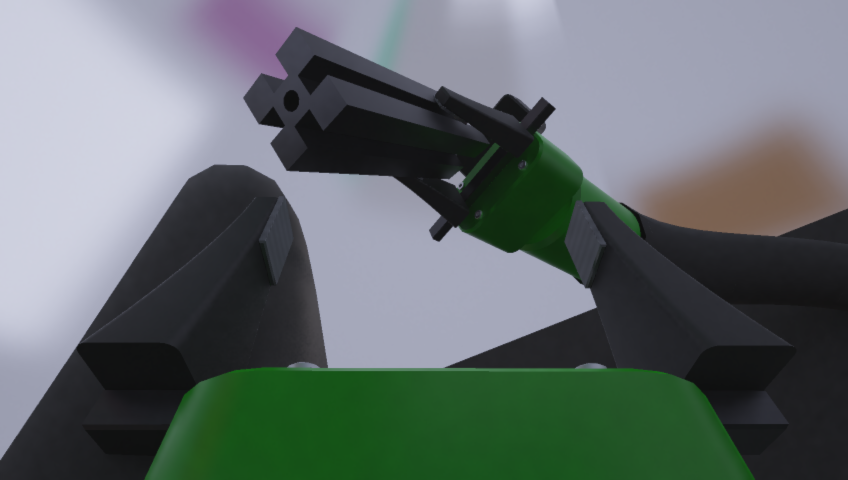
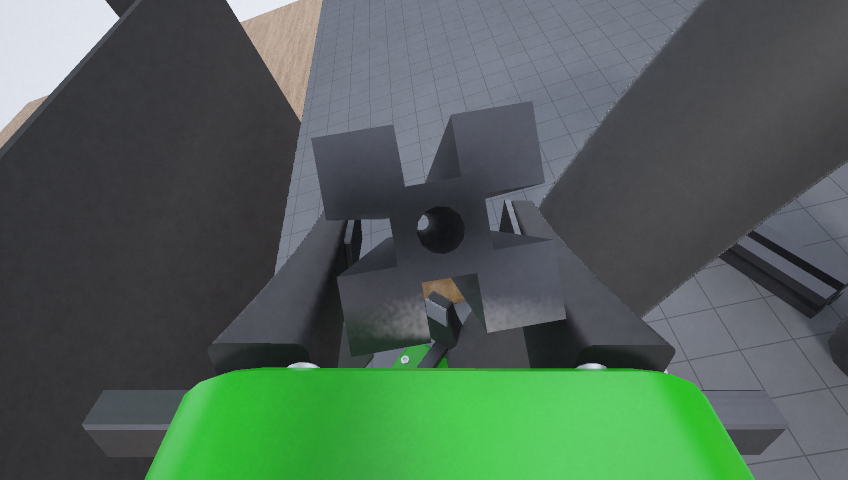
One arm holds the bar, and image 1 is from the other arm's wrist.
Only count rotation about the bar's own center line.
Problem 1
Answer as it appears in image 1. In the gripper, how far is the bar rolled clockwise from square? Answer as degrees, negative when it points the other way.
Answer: 10.5
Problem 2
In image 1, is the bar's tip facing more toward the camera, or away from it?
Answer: Toward
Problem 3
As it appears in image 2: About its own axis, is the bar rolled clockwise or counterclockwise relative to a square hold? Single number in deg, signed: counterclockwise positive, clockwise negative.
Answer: 10.5
